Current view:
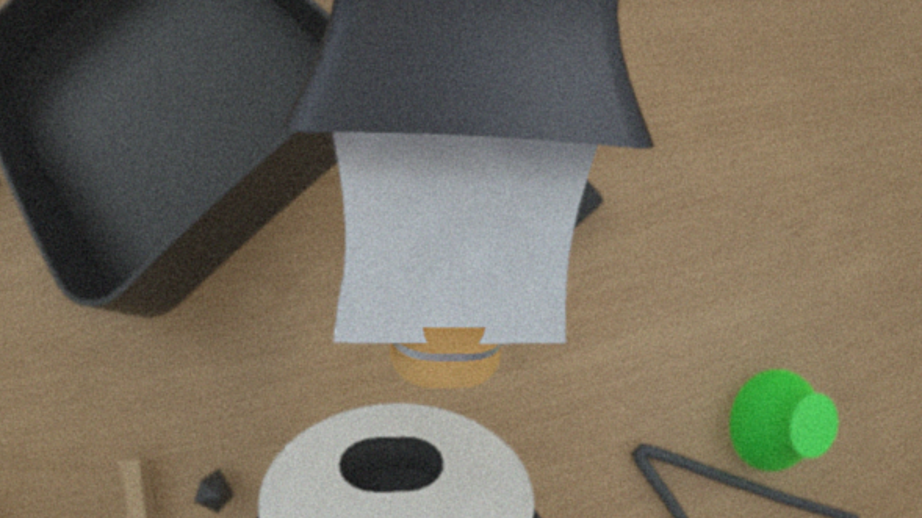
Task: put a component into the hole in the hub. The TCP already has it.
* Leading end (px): (443, 365)
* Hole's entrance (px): (391, 463)
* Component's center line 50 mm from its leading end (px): (465, 90)
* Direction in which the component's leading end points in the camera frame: [-0.03, 0.89, 0.46]
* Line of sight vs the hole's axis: 44°
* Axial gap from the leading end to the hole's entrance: 18.0 mm
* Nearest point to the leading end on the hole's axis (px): (389, 392)

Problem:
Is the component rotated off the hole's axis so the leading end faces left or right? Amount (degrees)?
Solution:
Left, 3°

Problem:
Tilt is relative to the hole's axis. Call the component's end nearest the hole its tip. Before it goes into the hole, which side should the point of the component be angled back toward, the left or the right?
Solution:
It should be angled back toward the right.

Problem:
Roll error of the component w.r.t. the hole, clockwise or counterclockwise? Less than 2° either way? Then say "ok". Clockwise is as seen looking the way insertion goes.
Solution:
ok

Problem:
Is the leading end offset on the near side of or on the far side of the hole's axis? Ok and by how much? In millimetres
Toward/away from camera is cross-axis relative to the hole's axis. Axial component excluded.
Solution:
Far side, 8.0 mm

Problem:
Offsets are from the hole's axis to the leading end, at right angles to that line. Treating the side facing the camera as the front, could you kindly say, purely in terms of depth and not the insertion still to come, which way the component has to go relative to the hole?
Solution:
Toward the front
